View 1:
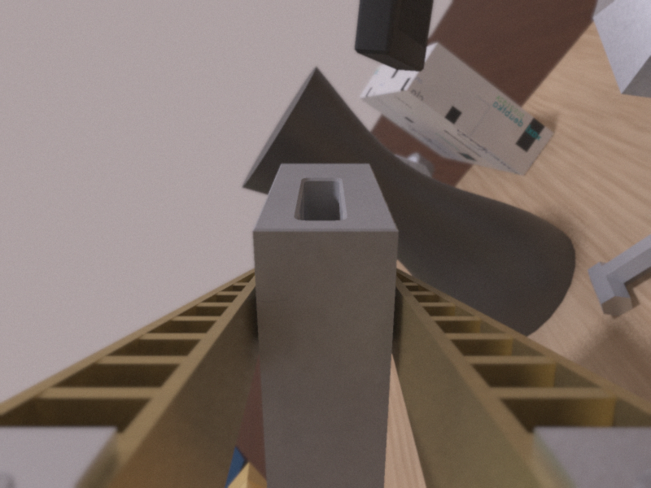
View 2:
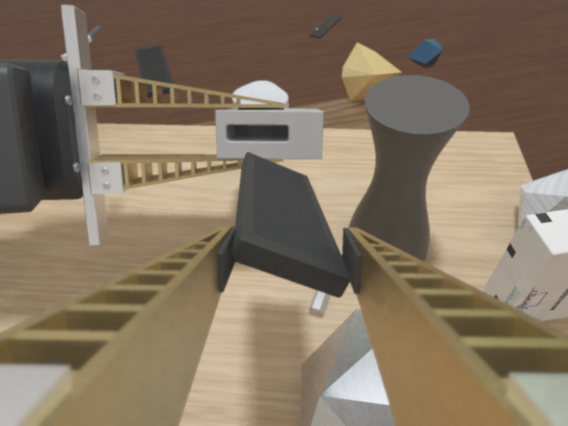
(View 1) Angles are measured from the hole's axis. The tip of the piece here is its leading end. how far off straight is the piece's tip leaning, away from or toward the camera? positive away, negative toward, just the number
-5°
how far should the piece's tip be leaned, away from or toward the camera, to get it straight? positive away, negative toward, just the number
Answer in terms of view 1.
+5°
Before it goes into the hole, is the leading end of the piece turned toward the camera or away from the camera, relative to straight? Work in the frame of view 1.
toward
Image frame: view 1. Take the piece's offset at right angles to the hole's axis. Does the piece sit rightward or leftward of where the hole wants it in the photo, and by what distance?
Rightward, 15 mm
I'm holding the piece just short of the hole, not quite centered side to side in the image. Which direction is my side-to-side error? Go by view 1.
Rightward.
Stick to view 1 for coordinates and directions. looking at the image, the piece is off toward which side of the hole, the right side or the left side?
the right side
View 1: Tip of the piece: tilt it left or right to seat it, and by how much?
Right by 6°
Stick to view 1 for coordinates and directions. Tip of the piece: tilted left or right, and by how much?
Left by 6°
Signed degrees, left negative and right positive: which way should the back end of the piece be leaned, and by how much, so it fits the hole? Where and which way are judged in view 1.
-6°
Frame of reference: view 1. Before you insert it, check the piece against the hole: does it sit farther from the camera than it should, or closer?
Farther
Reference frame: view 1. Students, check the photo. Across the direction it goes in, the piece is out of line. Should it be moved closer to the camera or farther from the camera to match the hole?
Closer
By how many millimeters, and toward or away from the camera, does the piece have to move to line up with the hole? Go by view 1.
11 mm toward the camera.
